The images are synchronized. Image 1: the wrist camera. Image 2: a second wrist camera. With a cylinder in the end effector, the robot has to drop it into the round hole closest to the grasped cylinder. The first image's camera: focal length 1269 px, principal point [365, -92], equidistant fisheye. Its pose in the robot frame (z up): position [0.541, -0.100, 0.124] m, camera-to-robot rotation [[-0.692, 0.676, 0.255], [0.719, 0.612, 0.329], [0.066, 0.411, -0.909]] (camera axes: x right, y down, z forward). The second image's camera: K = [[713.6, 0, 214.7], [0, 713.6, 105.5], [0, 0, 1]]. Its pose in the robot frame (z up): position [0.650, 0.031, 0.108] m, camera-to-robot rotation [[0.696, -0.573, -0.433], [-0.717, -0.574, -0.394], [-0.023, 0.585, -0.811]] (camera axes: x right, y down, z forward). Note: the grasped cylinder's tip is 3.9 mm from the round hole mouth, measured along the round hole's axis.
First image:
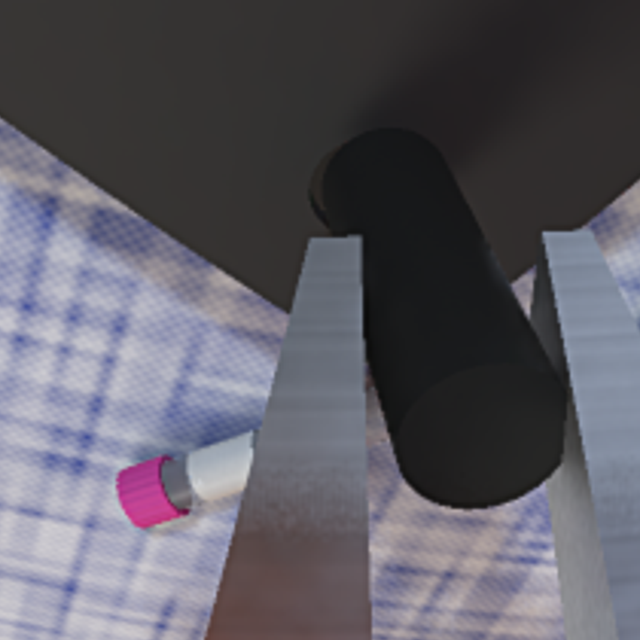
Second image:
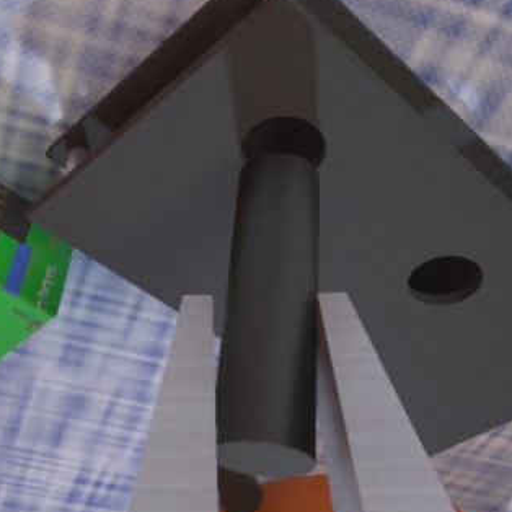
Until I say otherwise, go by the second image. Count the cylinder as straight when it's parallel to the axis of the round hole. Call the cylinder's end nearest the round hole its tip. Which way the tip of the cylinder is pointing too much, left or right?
It points too much to the right.

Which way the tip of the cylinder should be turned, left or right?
It should be turned to the left.

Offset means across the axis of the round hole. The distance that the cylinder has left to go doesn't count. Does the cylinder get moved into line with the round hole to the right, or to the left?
right

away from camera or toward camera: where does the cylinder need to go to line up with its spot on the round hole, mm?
toward camera, 3.2 mm

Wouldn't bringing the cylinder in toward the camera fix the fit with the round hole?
Yes

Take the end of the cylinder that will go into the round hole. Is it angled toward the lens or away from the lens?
Toward the lens

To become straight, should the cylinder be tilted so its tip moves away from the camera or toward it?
It should be tilted so its tip moves away from the camera.

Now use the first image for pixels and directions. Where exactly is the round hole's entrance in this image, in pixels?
[376, 190]

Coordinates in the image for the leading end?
[385, 187]

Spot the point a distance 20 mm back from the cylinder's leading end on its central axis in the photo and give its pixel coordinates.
[420, 274]

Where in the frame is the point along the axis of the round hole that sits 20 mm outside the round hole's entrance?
[390, 307]

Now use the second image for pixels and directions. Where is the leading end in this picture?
[279, 178]

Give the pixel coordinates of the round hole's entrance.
[283, 150]

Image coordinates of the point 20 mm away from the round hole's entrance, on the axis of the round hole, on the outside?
[290, 231]

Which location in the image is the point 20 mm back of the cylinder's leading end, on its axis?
[273, 278]

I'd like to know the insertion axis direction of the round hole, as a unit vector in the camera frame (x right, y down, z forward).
[0.02, -0.58, 0.81]

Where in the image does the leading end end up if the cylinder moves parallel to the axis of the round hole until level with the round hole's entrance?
[278, 164]

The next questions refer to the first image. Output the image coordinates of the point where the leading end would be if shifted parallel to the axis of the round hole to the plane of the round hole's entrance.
[383, 166]
